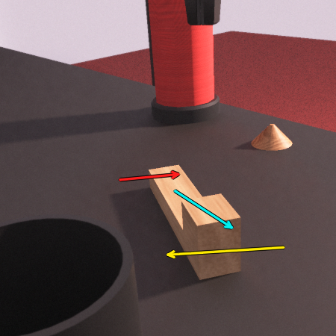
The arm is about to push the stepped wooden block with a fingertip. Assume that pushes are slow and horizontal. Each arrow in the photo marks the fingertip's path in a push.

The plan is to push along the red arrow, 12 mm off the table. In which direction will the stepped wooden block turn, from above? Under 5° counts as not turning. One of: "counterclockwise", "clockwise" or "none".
clockwise
